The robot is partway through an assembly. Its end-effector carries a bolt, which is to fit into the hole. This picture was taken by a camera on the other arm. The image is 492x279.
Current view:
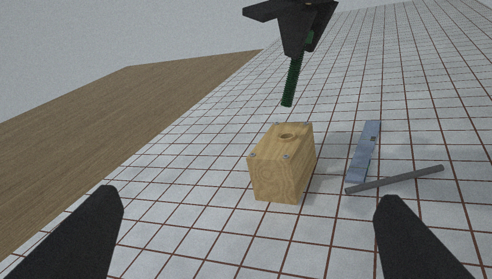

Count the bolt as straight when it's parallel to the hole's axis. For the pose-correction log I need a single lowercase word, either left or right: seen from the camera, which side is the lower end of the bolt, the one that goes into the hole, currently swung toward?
left

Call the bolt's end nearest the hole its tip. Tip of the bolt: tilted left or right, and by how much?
Left by 21.5°

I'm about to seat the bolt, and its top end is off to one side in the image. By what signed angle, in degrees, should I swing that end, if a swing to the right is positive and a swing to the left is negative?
-21.5°

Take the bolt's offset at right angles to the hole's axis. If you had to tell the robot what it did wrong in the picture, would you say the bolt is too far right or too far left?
I'd say it's too far right.
